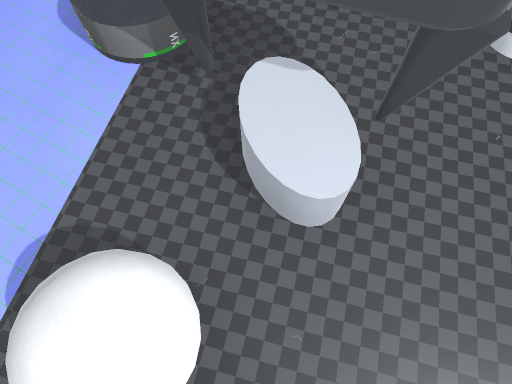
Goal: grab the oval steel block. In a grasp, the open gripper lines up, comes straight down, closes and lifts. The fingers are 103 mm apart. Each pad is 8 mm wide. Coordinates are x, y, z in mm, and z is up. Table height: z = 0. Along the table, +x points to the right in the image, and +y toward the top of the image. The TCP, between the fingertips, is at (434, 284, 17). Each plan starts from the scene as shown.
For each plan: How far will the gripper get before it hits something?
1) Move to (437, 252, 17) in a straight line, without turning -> All the way
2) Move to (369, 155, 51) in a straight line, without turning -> About 42 mm
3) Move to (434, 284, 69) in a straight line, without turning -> All the way
